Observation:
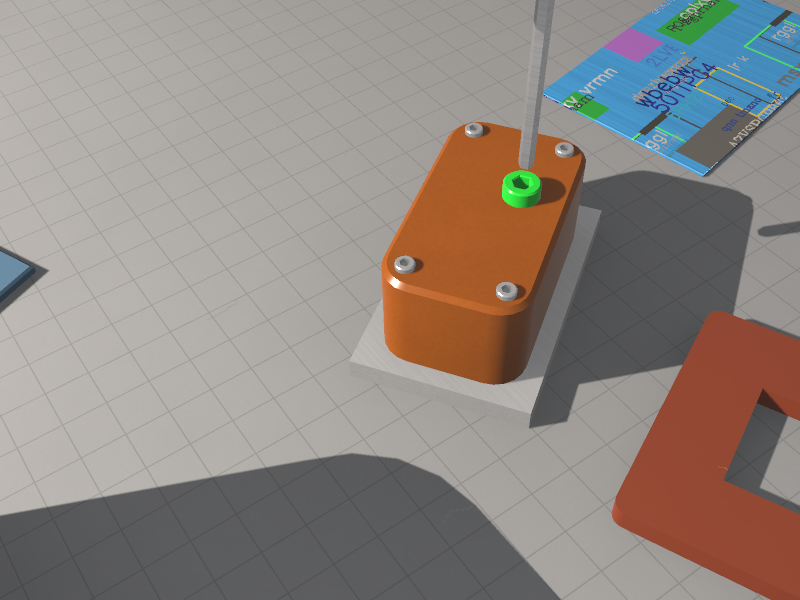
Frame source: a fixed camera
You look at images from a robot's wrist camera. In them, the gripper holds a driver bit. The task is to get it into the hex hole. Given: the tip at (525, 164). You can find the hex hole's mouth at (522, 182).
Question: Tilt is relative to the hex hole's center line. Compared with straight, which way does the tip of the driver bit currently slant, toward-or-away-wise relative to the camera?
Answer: Away from the camera

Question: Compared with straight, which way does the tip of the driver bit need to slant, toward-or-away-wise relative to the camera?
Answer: Toward the camera

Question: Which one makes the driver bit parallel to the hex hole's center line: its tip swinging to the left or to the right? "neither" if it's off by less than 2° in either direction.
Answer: neither
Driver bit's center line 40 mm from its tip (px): (543, 12)
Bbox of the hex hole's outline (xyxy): [513, 175, 531, 188]
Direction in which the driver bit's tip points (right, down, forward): [0.03, 0.57, 0.82]

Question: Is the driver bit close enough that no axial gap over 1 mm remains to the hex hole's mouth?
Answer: No
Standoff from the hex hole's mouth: 4.9 mm
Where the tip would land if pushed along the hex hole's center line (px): (524, 182)
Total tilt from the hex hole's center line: 7°
